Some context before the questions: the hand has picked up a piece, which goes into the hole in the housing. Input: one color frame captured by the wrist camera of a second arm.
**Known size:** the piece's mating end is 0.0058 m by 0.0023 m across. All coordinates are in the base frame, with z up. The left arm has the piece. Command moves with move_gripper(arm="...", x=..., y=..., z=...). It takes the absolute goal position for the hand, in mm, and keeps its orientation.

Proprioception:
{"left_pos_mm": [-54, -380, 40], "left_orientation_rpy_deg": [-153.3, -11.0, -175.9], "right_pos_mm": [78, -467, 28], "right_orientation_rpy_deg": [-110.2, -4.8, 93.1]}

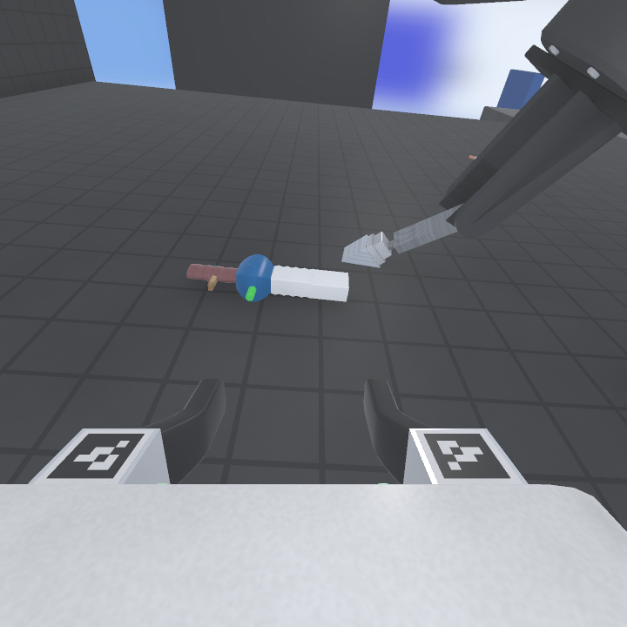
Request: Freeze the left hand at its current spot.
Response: move_gripper(arm="left", x=-54, y=-380, z=40)
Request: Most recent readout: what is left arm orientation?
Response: [-153.3, -11.0, -175.9]
